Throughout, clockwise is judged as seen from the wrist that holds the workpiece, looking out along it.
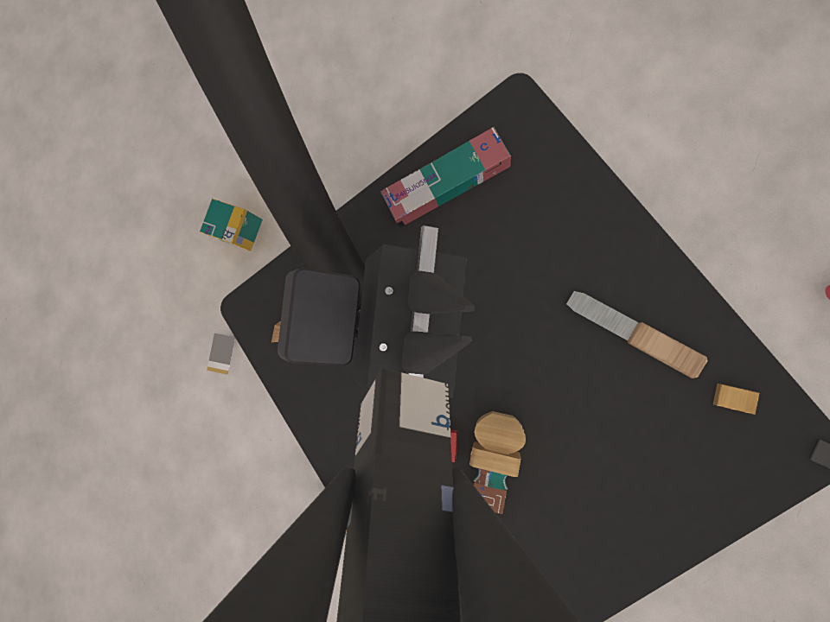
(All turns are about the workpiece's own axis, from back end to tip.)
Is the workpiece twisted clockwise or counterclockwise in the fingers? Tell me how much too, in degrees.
22.2 degrees clockwise

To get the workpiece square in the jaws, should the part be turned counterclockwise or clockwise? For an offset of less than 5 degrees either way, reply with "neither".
Counterclockwise
